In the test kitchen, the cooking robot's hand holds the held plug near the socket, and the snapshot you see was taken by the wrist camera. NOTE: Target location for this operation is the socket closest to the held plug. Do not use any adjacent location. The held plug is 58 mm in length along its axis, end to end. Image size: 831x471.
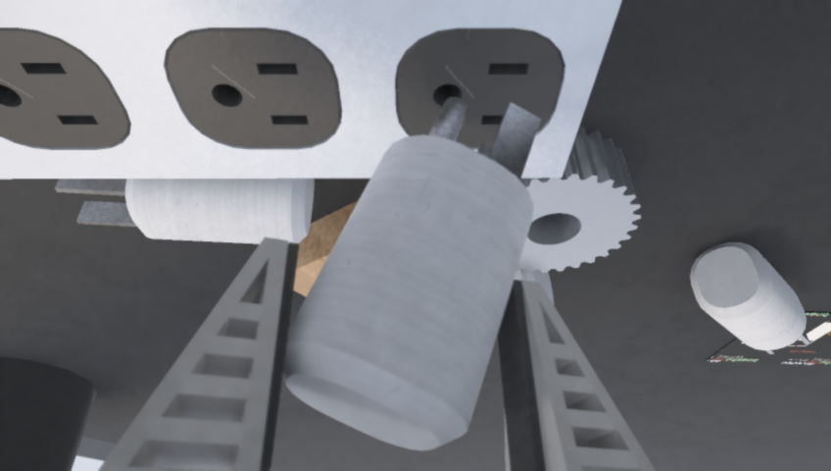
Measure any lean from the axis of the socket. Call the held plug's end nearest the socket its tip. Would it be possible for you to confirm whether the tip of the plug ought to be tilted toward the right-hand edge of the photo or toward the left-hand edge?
It ought to be tilted toward the left-hand edge.

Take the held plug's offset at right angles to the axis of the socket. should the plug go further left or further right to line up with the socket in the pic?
further left

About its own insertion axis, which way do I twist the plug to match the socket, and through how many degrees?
Counterclockwise, through 19 degrees.

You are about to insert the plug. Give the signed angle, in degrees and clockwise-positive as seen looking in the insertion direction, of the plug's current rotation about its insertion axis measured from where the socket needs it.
+19°

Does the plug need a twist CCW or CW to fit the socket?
It needs a 19° twist CCW.
